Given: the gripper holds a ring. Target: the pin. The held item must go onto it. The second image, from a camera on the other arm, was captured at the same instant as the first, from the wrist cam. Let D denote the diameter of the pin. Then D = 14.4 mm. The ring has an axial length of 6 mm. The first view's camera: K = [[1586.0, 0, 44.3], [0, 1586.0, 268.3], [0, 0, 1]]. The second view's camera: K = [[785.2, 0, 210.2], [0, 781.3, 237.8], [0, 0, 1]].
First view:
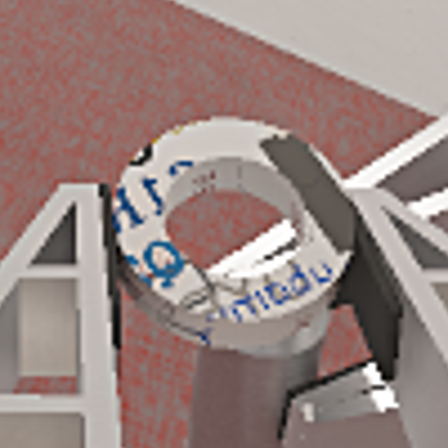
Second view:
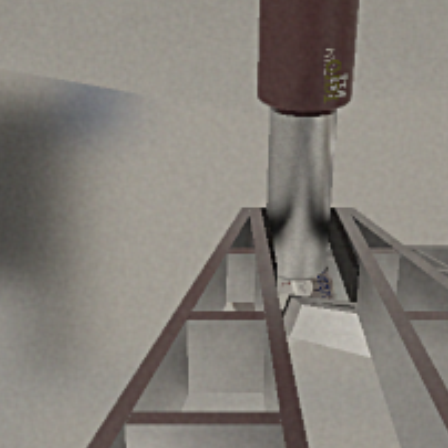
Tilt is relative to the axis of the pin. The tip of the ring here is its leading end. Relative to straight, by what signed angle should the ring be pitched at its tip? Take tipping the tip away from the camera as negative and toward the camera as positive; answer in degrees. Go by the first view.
+14°

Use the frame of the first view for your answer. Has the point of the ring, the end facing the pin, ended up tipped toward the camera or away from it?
Away from it

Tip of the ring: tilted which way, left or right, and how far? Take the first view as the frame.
3° to the left

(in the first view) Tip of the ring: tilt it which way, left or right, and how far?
3° to the right

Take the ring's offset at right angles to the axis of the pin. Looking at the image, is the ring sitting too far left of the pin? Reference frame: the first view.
Yes

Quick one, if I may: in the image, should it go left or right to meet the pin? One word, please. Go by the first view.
right
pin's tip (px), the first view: (266, 298)
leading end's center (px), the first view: (227, 247)
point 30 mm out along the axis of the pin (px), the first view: (297, 85)
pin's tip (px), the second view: (295, 271)
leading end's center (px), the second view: (281, 291)
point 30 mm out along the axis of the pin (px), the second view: (289, 377)
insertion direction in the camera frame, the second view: [0.00, -0.91, -0.42]
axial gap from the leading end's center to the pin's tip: 0.77 cm
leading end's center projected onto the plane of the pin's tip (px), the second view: (283, 262)
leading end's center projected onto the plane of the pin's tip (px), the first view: (222, 297)

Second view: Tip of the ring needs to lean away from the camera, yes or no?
Yes
